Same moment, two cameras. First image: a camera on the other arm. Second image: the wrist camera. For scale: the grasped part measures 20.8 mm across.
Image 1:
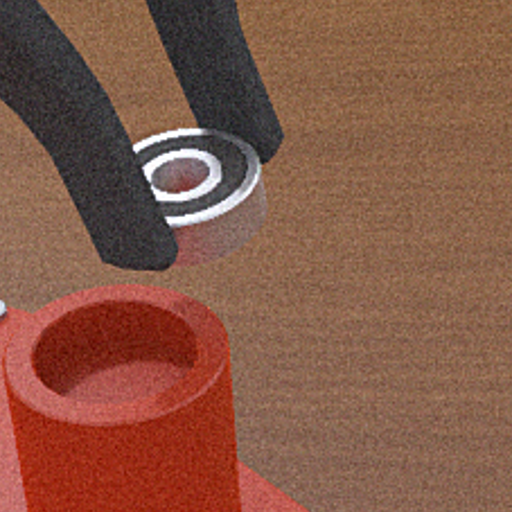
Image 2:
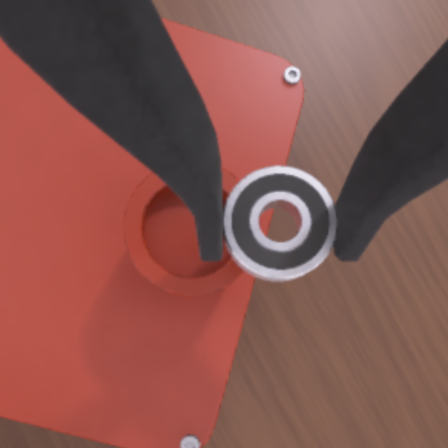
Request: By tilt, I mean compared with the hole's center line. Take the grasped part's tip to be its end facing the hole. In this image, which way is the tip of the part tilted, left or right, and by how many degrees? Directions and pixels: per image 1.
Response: Right, 5 degrees

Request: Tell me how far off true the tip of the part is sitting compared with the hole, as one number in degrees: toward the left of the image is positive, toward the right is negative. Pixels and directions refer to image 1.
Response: -5°

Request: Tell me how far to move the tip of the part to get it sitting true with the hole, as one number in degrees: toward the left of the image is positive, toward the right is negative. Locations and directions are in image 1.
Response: 5°

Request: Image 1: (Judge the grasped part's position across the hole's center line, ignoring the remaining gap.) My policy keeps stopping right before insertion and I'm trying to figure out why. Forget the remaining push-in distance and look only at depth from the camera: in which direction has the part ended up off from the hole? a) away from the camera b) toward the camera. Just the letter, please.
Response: a

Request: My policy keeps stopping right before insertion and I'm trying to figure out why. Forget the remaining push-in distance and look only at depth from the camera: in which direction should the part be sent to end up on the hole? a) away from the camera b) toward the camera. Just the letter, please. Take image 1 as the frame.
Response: b

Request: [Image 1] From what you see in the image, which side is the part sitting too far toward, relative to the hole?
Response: The right

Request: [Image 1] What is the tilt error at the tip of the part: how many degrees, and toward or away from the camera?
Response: 3° away from the camera
